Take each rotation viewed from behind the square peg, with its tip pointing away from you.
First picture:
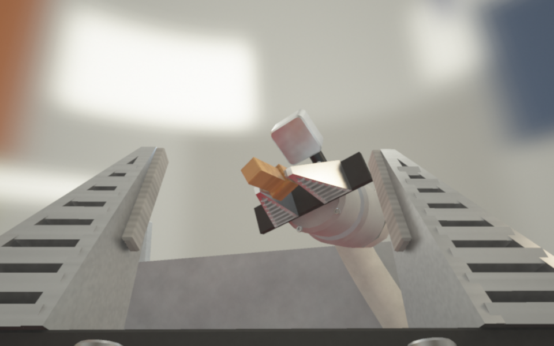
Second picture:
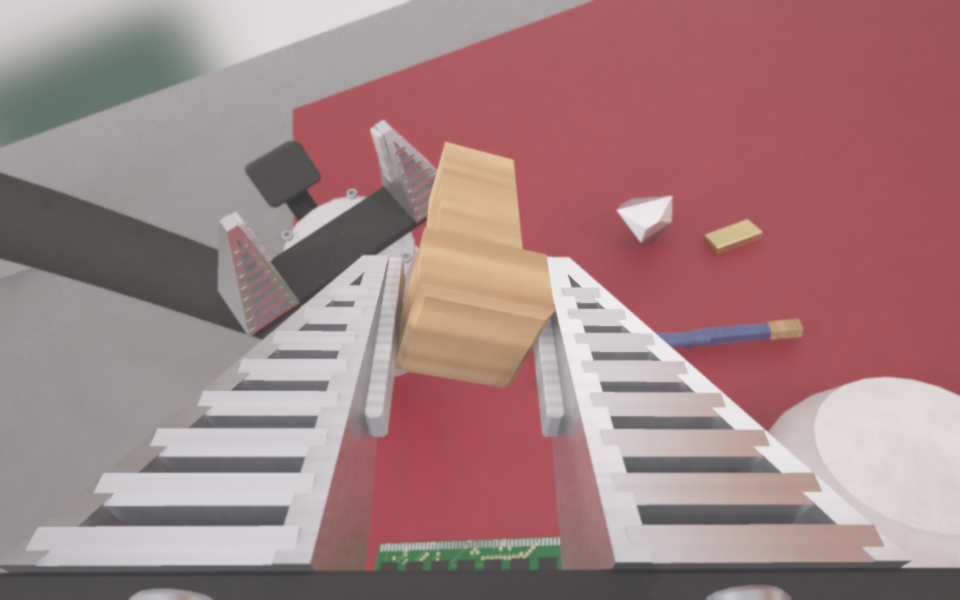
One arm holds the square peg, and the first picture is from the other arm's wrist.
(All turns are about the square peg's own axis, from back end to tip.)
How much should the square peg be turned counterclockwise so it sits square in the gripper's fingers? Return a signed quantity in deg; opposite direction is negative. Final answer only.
+15
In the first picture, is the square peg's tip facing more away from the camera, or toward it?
toward
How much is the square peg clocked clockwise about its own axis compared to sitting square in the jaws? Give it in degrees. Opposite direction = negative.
+15
